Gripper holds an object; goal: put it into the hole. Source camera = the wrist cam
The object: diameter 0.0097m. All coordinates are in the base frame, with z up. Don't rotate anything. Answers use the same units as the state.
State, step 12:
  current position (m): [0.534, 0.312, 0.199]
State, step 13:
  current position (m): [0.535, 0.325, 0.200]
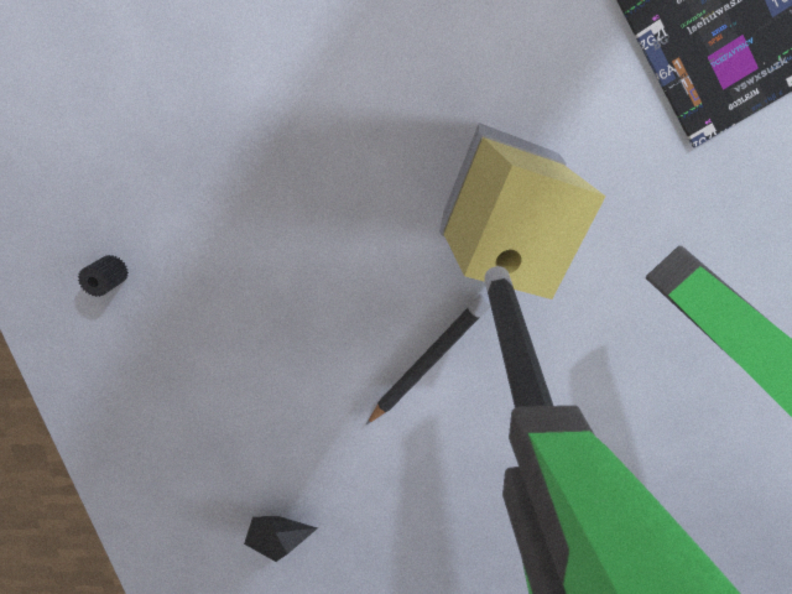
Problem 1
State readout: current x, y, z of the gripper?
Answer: [0.535, 0.325, 0.200]
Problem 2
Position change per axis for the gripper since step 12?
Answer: [0.001, 0.013, 0.001]
